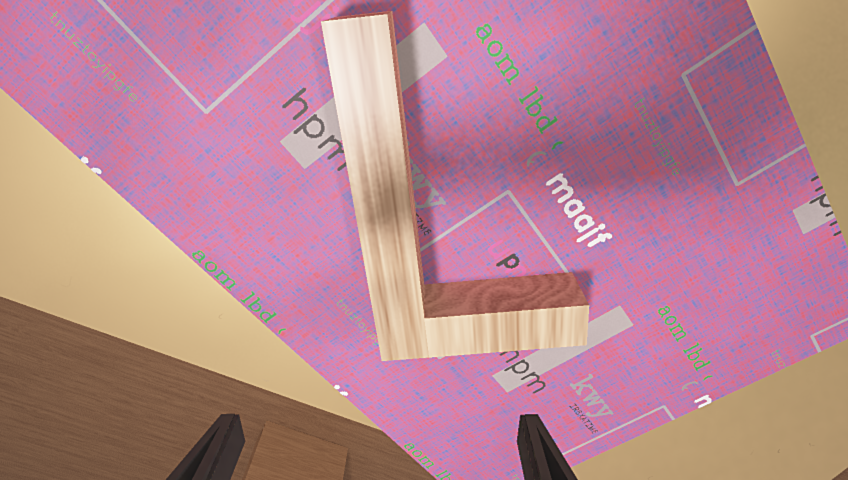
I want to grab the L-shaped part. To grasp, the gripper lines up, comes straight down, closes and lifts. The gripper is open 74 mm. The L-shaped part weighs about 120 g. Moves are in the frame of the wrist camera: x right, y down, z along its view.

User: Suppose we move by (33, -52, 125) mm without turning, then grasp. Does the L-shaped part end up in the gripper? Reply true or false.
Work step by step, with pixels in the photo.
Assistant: Open fingertips: (394, 237) and (535, 237)
Their height above the table: 3 mm
Way in: a finger hits the L-shaped part at (388, 273).
Answer: false
